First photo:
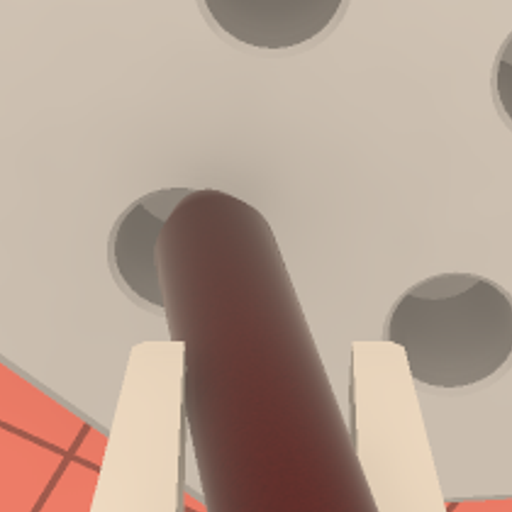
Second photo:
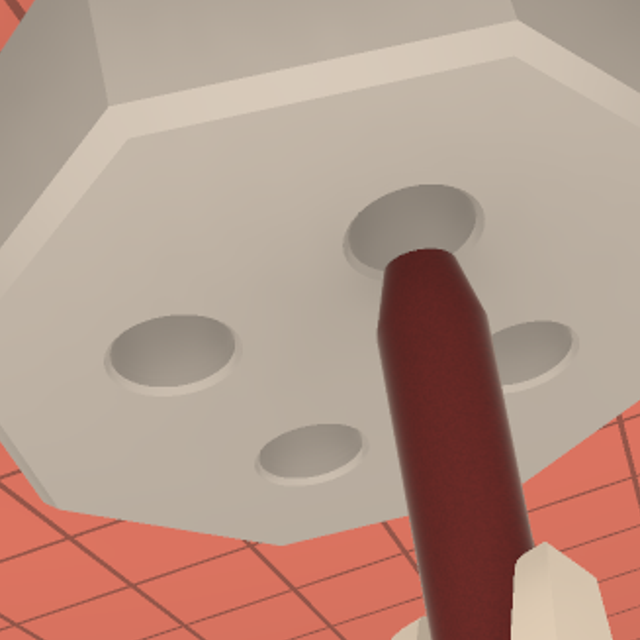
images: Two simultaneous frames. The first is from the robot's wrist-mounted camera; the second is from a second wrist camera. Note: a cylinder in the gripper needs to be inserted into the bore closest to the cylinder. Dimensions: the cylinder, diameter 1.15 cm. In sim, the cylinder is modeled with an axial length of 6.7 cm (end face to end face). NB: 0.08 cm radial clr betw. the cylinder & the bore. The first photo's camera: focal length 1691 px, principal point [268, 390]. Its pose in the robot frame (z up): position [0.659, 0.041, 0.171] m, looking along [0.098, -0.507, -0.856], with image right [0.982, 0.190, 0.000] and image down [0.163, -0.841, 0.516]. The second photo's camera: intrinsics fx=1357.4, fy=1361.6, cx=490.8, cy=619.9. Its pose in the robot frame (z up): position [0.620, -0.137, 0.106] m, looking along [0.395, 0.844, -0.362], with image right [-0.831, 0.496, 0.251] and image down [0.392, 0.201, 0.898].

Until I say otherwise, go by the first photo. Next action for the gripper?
Tilt the cylinder's tail end 8 deg to the left and 4 deg further from the camera, pivoting on its tip. Shift the cylinder 2 mm to the left and 4 mm further from the camera. Then push it straight in.
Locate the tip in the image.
[207, 226]
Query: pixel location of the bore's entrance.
[180, 255]
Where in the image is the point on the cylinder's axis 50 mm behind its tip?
[284, 489]
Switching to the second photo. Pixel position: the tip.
[420, 268]
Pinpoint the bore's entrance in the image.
[414, 235]
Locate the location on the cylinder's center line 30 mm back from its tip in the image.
[473, 545]
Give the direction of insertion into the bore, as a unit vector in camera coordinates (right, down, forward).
[-0.25, -0.90, 0.36]
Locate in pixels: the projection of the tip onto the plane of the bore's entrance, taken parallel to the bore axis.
[419, 262]
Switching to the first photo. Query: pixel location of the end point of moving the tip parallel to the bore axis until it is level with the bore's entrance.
[207, 223]
